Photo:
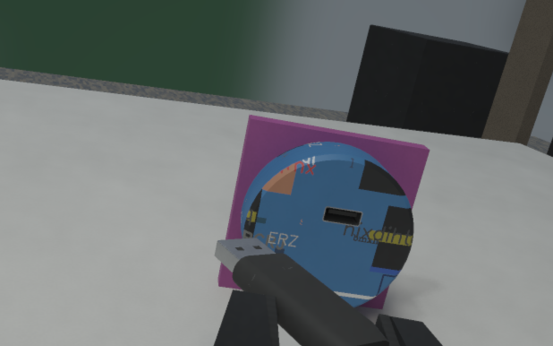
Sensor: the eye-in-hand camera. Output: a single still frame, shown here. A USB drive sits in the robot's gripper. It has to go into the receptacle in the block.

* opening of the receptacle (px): (342, 216)
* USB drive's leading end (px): (235, 246)
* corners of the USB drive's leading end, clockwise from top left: (216, 239), (256, 237), (253, 252), (213, 255)
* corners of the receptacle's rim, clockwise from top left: (326, 207), (362, 212), (358, 225), (323, 220)
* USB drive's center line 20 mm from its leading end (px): (278, 283)
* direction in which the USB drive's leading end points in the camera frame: [-0.51, -0.40, 0.76]
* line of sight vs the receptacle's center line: 24.3°
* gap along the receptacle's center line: 45 mm
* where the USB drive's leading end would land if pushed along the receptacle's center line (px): (228, 189)
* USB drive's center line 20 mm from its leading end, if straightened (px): (239, 282)
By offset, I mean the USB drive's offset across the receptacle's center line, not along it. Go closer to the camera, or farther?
Farther.
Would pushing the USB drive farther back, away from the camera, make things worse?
No
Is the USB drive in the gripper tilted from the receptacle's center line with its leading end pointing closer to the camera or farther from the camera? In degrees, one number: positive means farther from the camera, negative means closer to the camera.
-15.5
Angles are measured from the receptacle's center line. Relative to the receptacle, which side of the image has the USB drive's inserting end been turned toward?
Left
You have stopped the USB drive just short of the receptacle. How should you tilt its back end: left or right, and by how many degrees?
Left, 23.7°
